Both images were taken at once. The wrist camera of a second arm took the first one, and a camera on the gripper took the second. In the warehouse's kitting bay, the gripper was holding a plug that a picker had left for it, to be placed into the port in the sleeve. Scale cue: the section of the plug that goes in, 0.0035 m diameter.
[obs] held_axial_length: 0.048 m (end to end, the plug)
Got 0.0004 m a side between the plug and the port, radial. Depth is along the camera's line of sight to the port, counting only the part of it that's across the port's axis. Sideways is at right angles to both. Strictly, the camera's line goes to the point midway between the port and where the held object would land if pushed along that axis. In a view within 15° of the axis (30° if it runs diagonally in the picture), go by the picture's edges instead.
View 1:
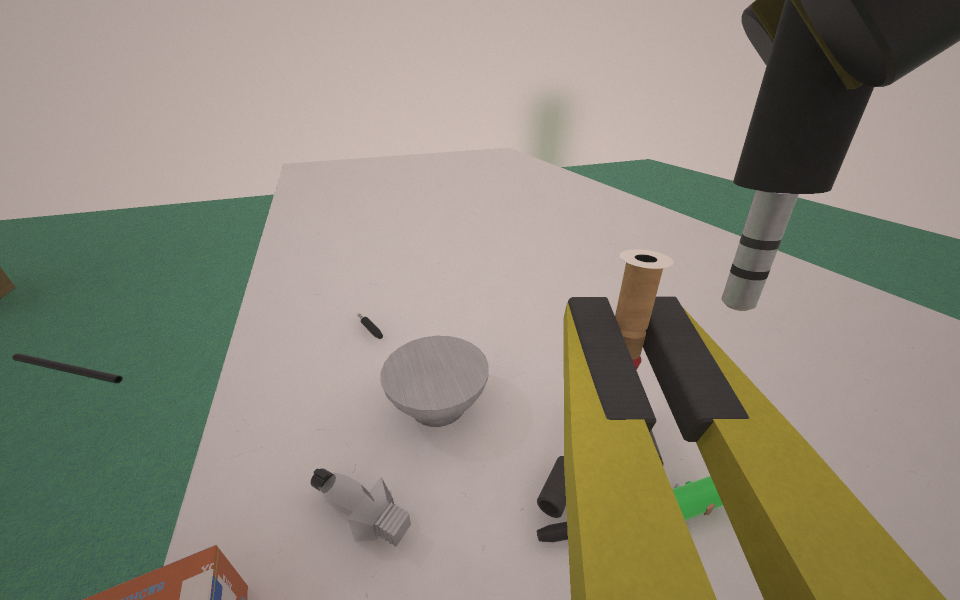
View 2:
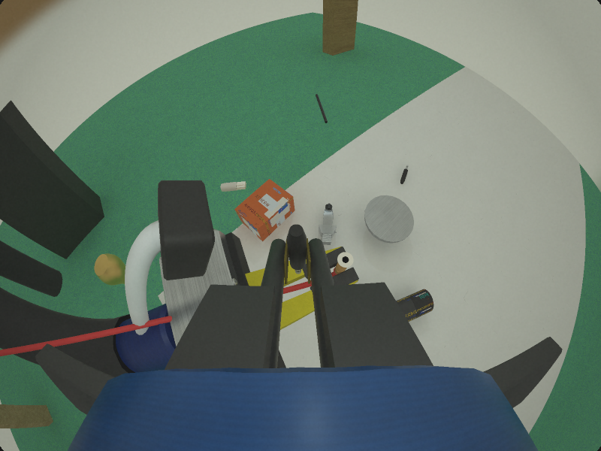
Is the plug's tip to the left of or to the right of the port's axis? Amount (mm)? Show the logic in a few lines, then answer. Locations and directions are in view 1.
Tip at (737, 305), port at (645, 258)
Gap along the axis ≈ 6.2 mm
Pushed straight in, it lands at (720, 347)
Its miss has a component of 92.5 px right
Scale that way ≈ 6.94 px/mm
Offset = 92.5 / 6.94 = 13.3 mm
Answer: right, 13.3 mm

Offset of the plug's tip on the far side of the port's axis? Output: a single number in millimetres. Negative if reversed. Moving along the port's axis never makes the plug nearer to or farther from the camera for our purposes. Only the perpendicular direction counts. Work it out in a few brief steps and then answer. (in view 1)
View 1: tip at (737, 305), port at (645, 258)
View 2: tip at (298, 271), port at (345, 259)
Let g be the gap along the axis, d the offset away from view 1's camera, and s the offset to the right in view 1
s ≈ 13.3 mm
In view 1 it looks -3.8 mm out along the axis: 0.94 g + 0.35 d - 0.03 s = -3.8
In view 2 it looks -19.3 mm across the axis (right is positive): 0.92 d + 0.38 s = -19.3
Solving: g = 6.2 mm, d = -26.5 mm
Answer: -26.5

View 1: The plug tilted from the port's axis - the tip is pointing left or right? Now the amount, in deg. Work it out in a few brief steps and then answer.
Tip at (737, 305)
20 mm back along its center line: (802, 118)
If it were straight, that would be at (810, 117)
The difference has a component of 8.1 px left
At about 13.64 px/mm, that's 8.1 / 13.64 = 0.6 mm
Its rear end leans asin(0.6 / 20) = 2° that way, so its tip points right
Answer: right, 2°

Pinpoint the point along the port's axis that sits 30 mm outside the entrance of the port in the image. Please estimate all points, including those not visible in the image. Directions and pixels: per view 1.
(687, 81)

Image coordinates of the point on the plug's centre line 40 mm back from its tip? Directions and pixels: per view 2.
(296, 239)

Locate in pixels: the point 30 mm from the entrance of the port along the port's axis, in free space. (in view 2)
(356, 239)

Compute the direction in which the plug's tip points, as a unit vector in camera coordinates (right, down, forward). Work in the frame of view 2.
[0.01, 0.49, 0.87]

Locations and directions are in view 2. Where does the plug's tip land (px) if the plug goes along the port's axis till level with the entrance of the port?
(298, 274)
